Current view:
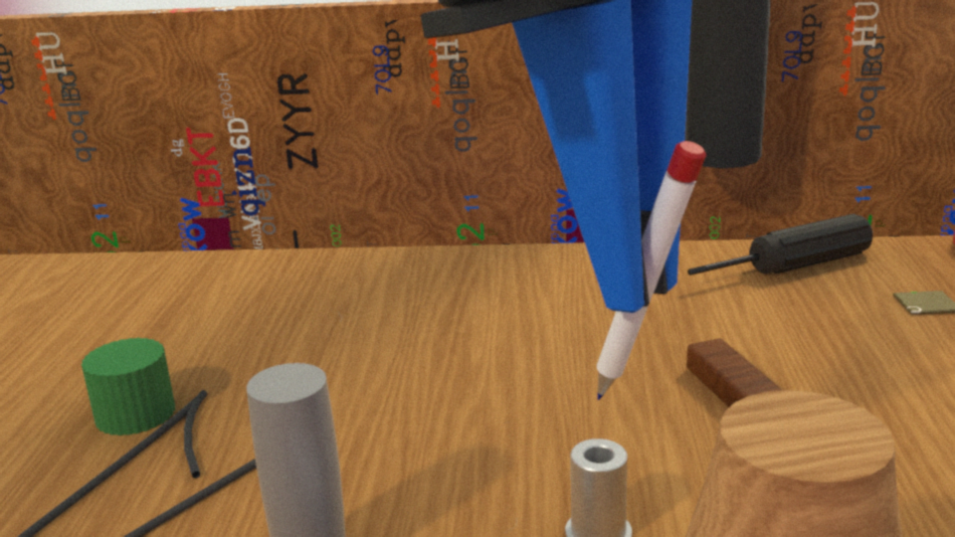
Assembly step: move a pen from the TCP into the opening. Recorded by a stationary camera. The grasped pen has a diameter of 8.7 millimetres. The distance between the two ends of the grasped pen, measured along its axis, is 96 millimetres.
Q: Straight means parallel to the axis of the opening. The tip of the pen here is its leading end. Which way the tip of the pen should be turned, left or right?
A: It should be turned to the right.
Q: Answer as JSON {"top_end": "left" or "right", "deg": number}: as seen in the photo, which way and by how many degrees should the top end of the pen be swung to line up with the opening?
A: {"top_end": "left", "deg": 15}
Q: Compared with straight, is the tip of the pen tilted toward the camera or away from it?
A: The tip is tilted 10° away from the camera.
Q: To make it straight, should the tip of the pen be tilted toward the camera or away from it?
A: The tip should be tilted 10° toward the camera.
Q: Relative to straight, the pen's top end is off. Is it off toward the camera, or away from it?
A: toward
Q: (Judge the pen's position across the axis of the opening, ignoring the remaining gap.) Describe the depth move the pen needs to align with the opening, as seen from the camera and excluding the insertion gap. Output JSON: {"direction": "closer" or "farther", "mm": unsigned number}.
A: {"direction": "closer", "mm": 1.1}
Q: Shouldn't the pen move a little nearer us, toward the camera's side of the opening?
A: Yes
